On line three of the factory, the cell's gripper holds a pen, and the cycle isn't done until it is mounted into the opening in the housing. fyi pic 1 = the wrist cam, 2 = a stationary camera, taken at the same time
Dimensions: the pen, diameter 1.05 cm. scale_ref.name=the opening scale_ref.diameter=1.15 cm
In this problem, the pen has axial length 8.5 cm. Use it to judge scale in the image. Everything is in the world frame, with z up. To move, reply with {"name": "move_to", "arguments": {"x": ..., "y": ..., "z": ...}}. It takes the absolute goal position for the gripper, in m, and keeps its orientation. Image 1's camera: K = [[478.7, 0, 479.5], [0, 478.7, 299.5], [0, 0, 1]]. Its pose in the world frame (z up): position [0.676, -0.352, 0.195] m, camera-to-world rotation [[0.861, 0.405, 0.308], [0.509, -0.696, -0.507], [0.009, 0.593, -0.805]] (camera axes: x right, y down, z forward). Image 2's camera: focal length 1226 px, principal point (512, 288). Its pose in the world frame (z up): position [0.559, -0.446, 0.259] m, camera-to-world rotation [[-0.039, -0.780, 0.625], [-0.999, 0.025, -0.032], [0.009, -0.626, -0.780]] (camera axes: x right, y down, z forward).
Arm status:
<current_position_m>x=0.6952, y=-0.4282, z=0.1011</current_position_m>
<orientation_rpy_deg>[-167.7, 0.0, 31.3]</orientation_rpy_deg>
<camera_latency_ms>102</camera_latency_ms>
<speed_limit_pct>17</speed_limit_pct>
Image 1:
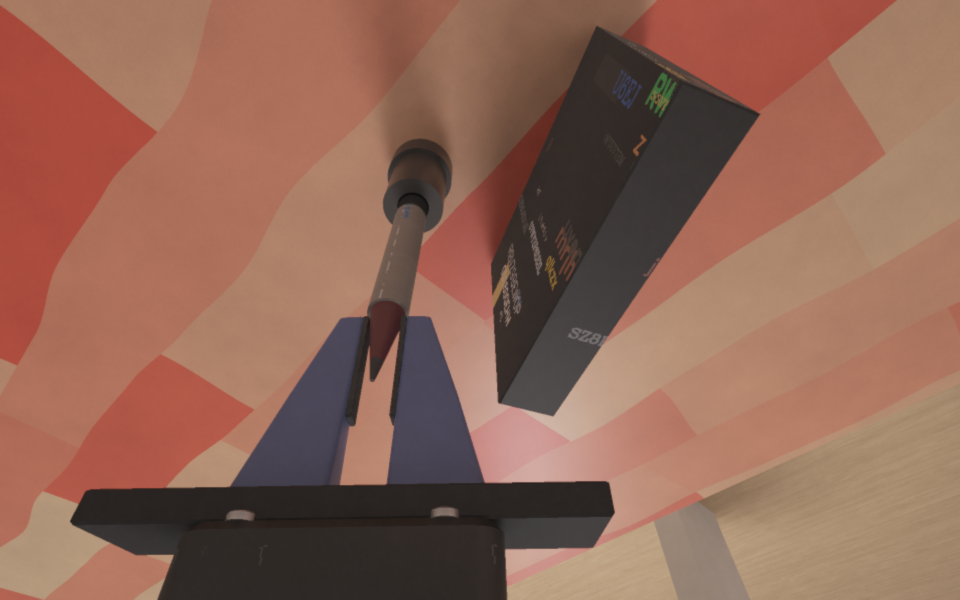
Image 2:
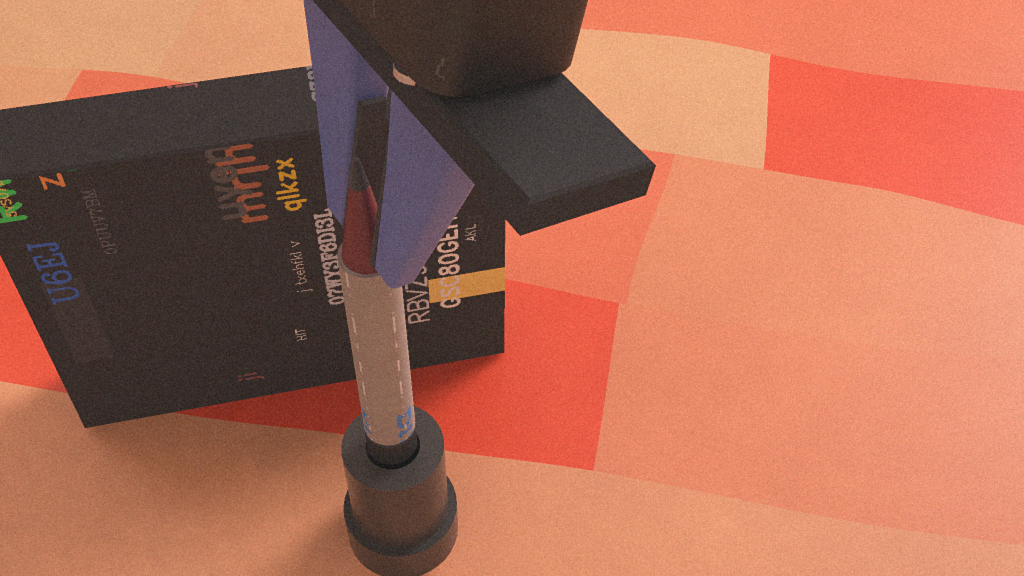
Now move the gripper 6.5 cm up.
{"name": "move_to", "arguments": {"x": 0.6952, "y": -0.4282, "z": 0.1661}}
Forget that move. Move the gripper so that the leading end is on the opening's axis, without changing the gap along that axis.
{"name": "move_to", "arguments": {"x": 0.6951, "y": -0.4283, "z": 0.1011}}
